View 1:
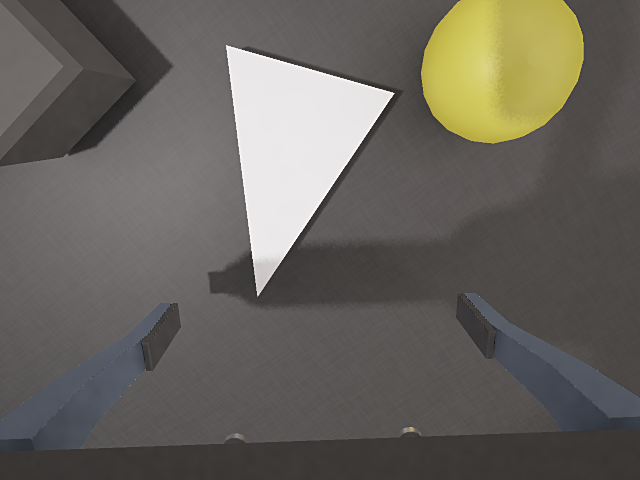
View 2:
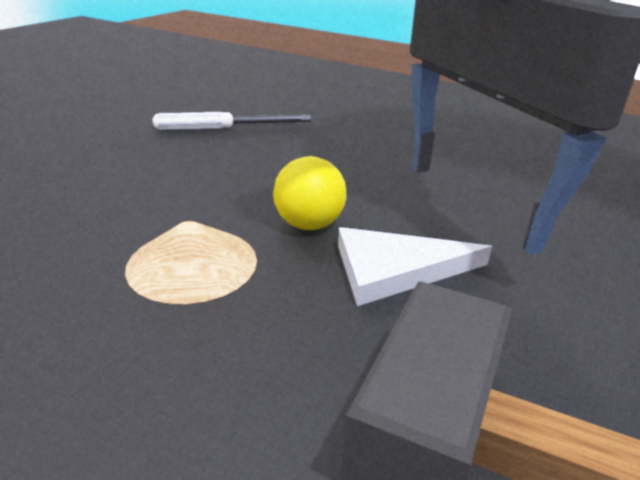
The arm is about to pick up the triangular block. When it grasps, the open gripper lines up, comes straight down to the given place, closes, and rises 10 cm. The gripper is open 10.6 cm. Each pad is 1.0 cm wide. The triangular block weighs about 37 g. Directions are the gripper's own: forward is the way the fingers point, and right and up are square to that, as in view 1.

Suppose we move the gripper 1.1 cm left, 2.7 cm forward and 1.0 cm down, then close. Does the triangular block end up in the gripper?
No
